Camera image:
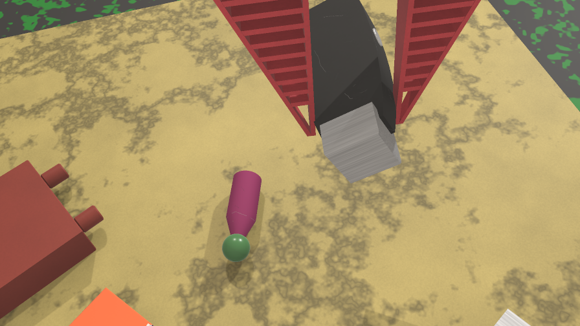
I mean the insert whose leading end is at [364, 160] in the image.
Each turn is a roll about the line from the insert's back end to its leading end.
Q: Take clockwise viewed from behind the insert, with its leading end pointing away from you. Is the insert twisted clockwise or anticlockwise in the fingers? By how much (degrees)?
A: 27° clockwise
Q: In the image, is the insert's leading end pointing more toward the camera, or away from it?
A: toward
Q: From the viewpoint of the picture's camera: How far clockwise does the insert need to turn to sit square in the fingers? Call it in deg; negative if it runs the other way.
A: 27
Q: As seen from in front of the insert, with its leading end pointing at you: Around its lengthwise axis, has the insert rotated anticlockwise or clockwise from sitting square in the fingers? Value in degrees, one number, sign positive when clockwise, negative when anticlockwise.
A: -27
